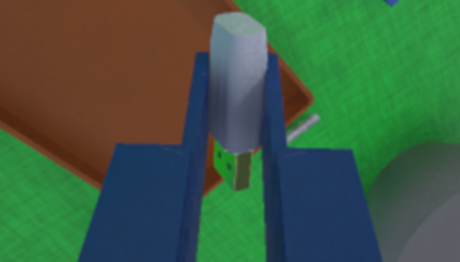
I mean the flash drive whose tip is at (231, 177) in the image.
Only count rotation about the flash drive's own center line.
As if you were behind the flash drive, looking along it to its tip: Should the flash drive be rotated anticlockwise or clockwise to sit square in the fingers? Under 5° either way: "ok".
Clockwise

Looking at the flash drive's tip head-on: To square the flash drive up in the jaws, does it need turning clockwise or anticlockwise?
Anticlockwise

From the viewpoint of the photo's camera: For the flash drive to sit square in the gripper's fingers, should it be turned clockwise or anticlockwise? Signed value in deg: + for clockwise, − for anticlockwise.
27

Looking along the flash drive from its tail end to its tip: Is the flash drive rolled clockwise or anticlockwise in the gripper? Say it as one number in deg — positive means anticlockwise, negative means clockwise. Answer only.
27
